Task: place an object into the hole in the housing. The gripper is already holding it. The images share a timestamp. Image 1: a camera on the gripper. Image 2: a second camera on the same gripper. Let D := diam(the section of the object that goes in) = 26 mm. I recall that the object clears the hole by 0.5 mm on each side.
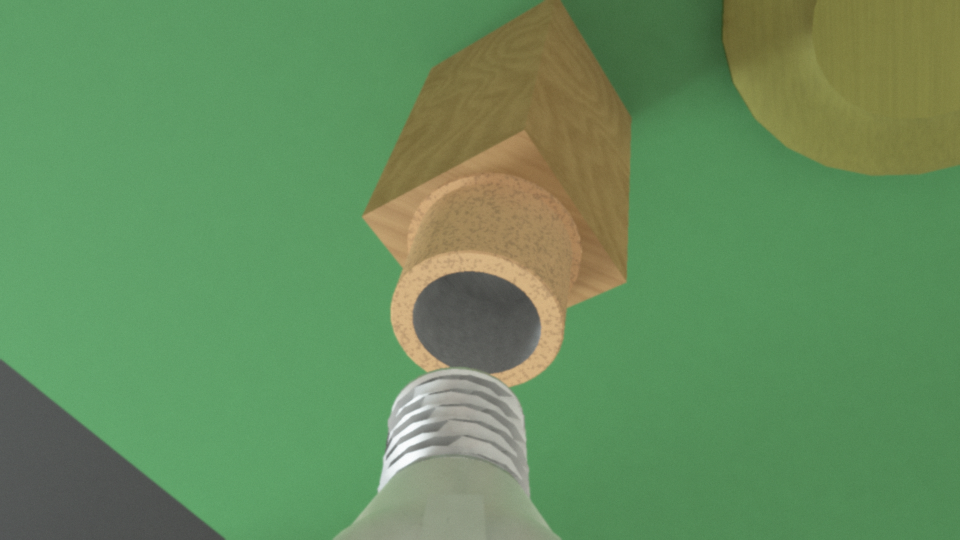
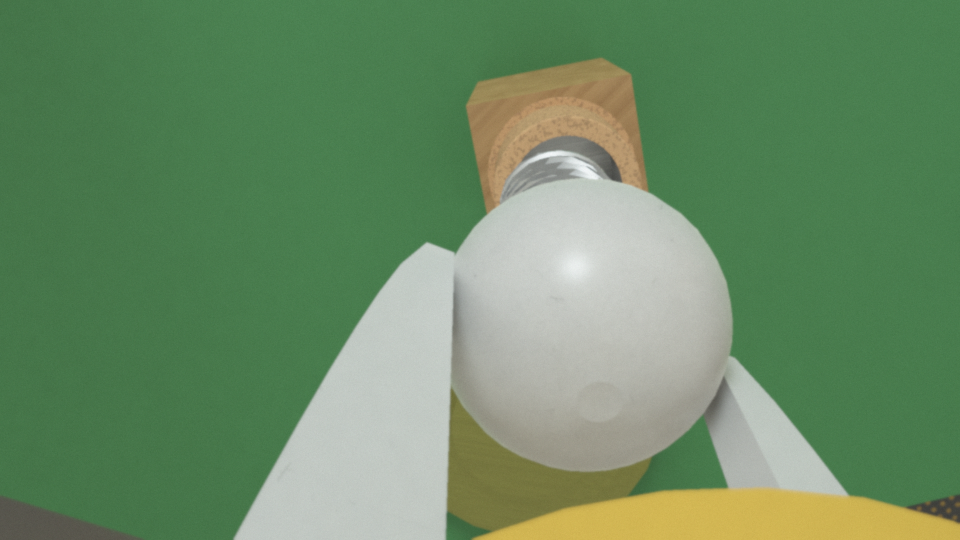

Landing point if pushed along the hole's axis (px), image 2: [552, 184]
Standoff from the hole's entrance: 24.0 mm
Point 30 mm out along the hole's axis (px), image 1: [452, 426]
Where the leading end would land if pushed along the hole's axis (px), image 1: [476, 339]
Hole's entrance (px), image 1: [476, 324]
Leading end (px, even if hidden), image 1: [457, 419]
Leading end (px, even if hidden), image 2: [557, 204]
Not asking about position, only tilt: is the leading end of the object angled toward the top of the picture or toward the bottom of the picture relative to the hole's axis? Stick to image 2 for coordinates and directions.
Up
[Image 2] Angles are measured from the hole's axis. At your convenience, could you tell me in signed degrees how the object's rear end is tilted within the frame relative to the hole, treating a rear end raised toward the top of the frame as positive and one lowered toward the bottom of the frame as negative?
-9°
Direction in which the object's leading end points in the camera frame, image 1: [0.01, -0.50, 0.87]
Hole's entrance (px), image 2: [567, 190]
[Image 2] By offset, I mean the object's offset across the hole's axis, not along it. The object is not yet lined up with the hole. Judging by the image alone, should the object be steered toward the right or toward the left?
Toward the right
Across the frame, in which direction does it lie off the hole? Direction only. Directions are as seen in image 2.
left
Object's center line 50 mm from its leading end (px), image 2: [579, 308]
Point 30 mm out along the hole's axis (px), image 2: [574, 216]
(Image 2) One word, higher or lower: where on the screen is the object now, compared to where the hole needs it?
higher
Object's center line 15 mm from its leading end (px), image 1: [455, 473]
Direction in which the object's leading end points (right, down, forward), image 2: [0.00, -0.43, 0.91]
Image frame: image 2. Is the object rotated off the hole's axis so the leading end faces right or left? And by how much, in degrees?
Left, 2 degrees
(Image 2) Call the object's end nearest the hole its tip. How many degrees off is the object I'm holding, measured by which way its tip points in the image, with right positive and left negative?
-2°
